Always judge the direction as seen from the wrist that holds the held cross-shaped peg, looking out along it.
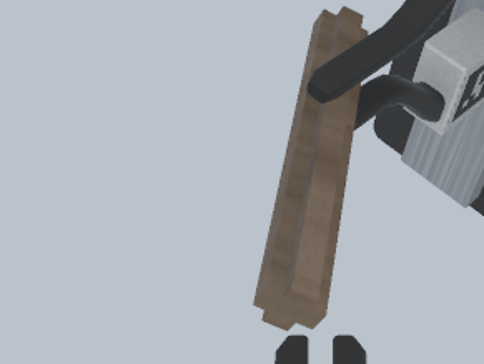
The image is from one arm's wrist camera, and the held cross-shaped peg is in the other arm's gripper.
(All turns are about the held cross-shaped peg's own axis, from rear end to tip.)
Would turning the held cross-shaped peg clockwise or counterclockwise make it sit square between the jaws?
Clockwise

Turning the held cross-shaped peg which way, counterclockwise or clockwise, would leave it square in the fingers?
Clockwise
